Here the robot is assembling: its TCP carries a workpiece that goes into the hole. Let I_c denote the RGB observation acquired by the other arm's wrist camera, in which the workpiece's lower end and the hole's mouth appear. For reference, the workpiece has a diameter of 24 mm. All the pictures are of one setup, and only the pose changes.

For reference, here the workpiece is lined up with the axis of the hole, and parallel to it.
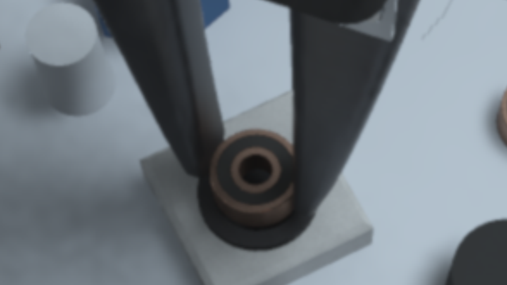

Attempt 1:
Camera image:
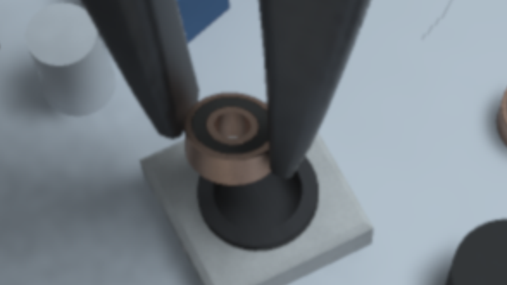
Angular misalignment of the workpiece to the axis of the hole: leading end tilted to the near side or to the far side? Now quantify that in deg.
near side, 15 deg
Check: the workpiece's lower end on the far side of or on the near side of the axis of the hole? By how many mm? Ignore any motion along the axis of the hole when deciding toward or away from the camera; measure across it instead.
far side, 3.2 mm
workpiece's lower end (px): (232, 149)
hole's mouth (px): (257, 189)
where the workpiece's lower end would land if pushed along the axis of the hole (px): (236, 181)

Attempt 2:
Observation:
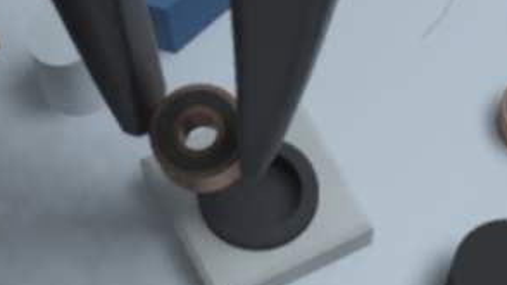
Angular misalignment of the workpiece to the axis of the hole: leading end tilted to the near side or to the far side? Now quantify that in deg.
far side, 6 deg
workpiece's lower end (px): (203, 145)
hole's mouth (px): (257, 189)
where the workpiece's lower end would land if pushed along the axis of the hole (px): (213, 195)

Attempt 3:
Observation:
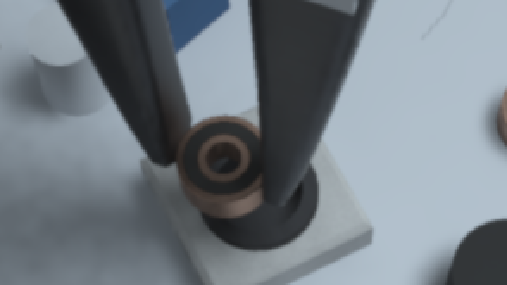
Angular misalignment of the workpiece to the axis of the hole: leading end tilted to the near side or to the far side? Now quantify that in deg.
0 deg
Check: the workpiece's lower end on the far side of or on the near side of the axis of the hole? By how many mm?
near side, 2.5 mm
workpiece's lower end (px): (226, 174)
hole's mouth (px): (257, 189)
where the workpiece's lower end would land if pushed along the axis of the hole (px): (230, 201)

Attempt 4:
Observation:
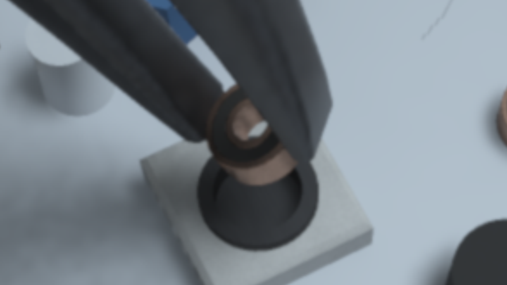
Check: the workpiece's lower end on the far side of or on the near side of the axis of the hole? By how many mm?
near side, 1.4 mm
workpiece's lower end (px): (264, 138)
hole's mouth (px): (257, 189)
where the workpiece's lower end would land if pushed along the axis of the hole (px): (268, 193)

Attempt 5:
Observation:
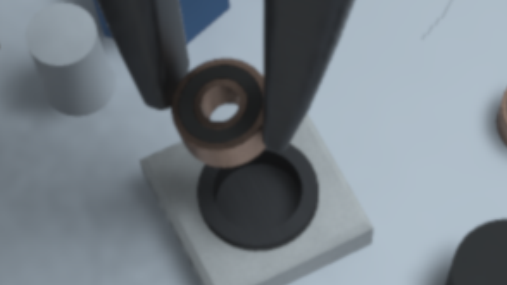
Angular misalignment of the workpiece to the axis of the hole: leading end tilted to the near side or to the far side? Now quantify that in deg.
far side, 1 deg
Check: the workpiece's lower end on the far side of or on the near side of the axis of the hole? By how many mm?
far side, 3.4 mm
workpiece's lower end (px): (227, 121)
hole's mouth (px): (257, 189)
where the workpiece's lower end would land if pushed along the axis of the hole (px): (236, 180)

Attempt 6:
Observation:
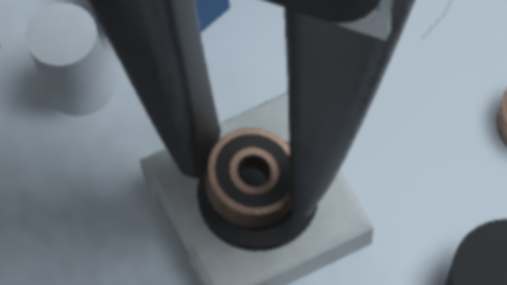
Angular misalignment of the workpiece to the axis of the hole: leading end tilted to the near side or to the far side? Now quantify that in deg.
far side, 5 deg
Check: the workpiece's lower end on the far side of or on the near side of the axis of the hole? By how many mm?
near side, 0.5 mm
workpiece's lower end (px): (250, 184)
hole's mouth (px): (257, 189)
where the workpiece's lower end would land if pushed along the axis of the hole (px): (251, 192)
